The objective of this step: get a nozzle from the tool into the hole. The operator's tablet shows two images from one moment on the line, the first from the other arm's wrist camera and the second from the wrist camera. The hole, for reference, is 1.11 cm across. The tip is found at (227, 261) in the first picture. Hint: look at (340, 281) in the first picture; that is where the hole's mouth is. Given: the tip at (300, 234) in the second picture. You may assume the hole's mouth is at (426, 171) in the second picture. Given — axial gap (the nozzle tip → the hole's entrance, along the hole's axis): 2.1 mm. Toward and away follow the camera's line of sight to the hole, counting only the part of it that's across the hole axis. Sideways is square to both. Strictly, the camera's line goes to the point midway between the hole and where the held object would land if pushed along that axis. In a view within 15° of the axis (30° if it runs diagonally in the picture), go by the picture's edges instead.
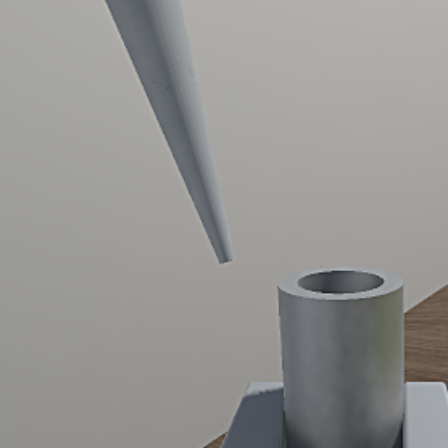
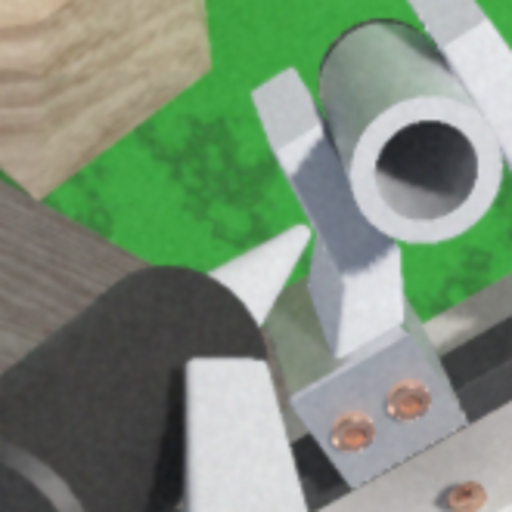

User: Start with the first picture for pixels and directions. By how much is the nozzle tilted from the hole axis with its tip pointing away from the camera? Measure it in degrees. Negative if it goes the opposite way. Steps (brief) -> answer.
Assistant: If it were straight, the nozzle would be seen about 76° from end-on
It's seen about 91° from end-on
Its back end leans 91 - 76 = 15° away from the camera, so its tip points towards the camera
Answer: -15
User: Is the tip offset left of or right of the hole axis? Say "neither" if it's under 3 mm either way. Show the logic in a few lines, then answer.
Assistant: Tip at (227, 261), hole at (340, 281)
Gap along the axis ≈ 2.1 mm
Pushed straight in, it lands at (228, 277)
Its miss has a component of 111.6 px left
Scale that way ≈ 7.86 px/mm
Offset = 111.6 / 7.86 = 14.2 mm
Answer: Left
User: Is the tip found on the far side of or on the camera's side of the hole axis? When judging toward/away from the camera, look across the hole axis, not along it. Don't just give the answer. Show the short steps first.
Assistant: The first picture: tip at (227, 261), hole at (340, 281)
The second picture: tip at (300, 234), hole at (426, 171)
Let g be the gap along the axis, d the offset away from the first picture's camera, and s the offset to the right in the first picture
s ≈ -14.2 mm
In the first picture it looks 2.8 mm out along the axis: 0.97 g + 0.26 d + 0.02 s = 2.8
In the second picture it looks -0.3 mm out along the axis: 0.3 g - 0.94 d - 0.18 s = -0.3
Solving: g = 2.2 mm, d = 3.7 mm
Answer: Far side
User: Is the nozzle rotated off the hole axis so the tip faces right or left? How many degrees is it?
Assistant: Right, 14 deg
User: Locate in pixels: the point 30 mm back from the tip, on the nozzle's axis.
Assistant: (149, 19)
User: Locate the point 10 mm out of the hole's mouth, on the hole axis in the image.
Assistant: (338, 201)
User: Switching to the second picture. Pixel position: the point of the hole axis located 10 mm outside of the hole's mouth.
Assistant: (440, 197)
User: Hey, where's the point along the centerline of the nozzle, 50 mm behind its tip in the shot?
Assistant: (137, 395)
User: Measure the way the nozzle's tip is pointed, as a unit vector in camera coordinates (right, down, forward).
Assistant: [0.34, -0.38, 0.86]
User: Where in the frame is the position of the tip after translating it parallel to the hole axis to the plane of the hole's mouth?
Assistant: (299, 228)
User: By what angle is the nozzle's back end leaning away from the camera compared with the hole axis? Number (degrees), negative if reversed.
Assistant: -9
